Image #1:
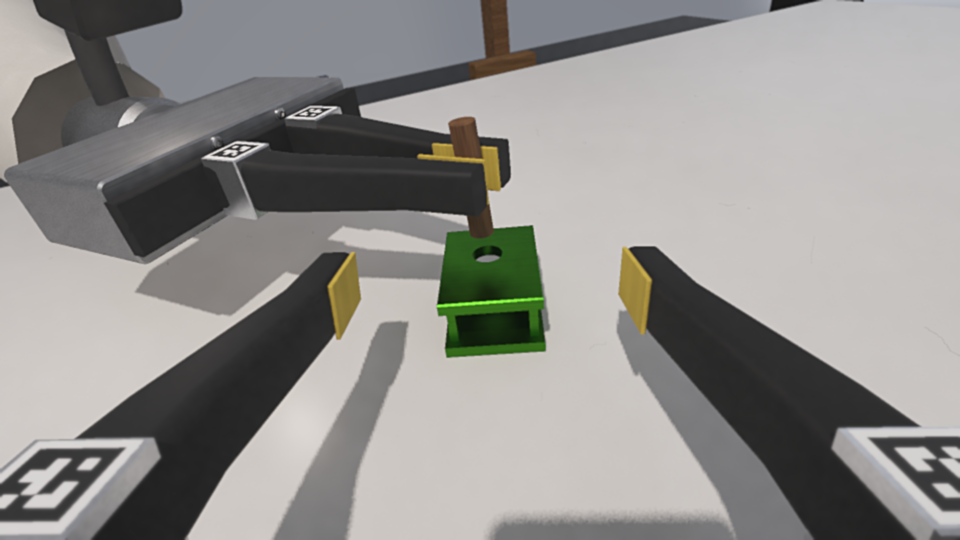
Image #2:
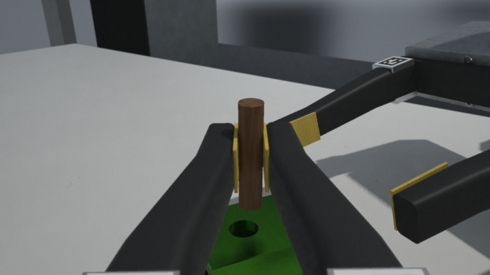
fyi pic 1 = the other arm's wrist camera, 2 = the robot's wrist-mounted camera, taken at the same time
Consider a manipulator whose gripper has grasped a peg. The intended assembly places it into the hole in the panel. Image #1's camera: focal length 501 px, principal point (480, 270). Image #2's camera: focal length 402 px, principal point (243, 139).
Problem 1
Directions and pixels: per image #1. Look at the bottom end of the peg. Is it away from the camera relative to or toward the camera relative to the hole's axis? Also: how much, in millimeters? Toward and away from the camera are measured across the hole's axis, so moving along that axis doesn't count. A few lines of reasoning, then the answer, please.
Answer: Image #1: leading end at (482, 232), hole at (487, 253)
Image #2: leading end at (250, 203), hole at (243, 228)
Let g be the gap along the axis, d the offset away from image #1's camera, and s the offset to the right in image #1
s ≈ -1.1 mm
In image #1 it looks 8.0 mm out along the axis: 0.84 g + 0.54 d = 8.0
In image #2 it looks 2.9 mm across the axis (right is positive): -0.9 d - 0.44 s = 2.9
Solving: g = 11.2 mm, d = -2.7 mm
Answer: Toward, 2.7 mm
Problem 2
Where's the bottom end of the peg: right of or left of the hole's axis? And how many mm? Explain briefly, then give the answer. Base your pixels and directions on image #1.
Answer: Leading end at (482, 232), hole at (487, 253)
Gap along the axis ≈ 11.1 mm
Pushed straight in, it lands at (485, 257)
Its miss has a component of 2.8 px left
Scale that way ≈ 2.64 px/mm
Offset = 2.8 / 2.64 = 1.1 mm
Answer: Left, 1.1 mm
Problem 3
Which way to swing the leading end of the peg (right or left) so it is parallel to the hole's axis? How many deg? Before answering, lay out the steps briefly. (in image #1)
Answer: Leading end at (482, 232)
30 mm back along its center line: (467, 154)
If it were straight, that would be at (472, 153)
The difference has a component of 4.9 px left
At about 3.03 px/mm, that's 4.9 / 3.03 = 1.6 mm
Its rear end leans asin(1.6 / 30) = 3° that way, so its leading end points right
Answer: Left, 3 deg
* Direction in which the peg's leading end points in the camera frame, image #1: [0.16, 0.81, 0.56]
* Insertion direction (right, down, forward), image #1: [0.10, 0.82, 0.56]
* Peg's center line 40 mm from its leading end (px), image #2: (251, 105)
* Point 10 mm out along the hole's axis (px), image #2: (243, 206)
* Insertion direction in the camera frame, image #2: [0.02, 0.92, 0.39]
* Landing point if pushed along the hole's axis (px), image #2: (250, 228)
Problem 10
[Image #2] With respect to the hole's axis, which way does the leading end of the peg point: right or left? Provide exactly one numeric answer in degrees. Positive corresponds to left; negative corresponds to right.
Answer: +1
